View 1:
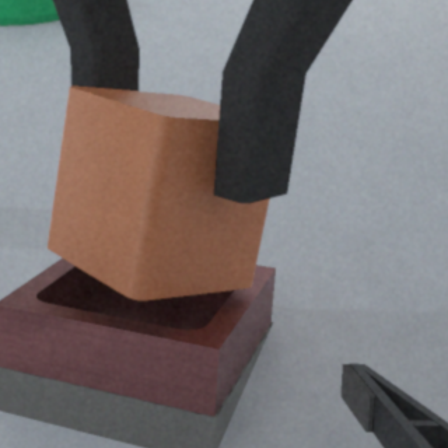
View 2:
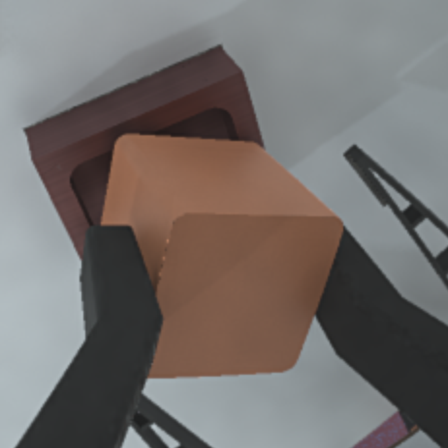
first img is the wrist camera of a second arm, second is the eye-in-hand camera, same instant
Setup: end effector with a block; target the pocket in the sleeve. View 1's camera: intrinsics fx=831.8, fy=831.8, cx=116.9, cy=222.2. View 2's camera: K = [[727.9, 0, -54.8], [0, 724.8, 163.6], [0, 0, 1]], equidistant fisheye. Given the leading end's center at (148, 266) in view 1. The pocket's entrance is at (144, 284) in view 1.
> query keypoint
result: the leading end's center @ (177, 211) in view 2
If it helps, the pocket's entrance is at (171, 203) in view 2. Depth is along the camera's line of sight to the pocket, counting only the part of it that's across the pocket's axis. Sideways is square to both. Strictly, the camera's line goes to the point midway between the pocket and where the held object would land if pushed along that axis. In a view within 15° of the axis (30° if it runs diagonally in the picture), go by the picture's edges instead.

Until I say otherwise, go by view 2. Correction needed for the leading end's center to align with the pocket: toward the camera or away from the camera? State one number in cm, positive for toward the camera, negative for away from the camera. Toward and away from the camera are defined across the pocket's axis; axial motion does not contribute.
-0.05
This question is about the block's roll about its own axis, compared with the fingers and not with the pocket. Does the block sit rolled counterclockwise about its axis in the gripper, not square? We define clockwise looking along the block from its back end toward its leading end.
No
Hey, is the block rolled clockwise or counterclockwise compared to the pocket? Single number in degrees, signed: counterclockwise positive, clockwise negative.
-31
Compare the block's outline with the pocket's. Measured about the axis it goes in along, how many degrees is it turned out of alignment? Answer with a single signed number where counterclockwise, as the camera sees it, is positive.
-31 degrees
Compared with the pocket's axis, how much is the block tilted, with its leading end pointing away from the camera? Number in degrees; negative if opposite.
5
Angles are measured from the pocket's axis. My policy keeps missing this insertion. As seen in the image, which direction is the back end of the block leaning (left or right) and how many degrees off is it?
Right, 6 degrees
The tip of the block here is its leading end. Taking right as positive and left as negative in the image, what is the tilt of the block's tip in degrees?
-6°
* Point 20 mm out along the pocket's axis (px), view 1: (148, 197)
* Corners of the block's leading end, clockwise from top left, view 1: (42, 246), (158, 239), (257, 287), (134, 301)
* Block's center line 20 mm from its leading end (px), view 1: (163, 178)
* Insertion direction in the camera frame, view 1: [-0.03, 0.95, 0.30]
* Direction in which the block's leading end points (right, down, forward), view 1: [-0.15, 0.96, 0.25]
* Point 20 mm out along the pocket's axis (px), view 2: (196, 257)
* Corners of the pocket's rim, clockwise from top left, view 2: (63, 170), (227, 100), (264, 231), (119, 291)
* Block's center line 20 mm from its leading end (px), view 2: (210, 256)
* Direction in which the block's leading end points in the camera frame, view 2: [-0.05, -0.39, 0.92]
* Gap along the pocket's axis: 0.42 cm
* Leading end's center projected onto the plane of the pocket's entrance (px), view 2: (172, 200)
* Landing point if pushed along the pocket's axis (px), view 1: (147, 284)
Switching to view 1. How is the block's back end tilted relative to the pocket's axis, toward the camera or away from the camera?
Away
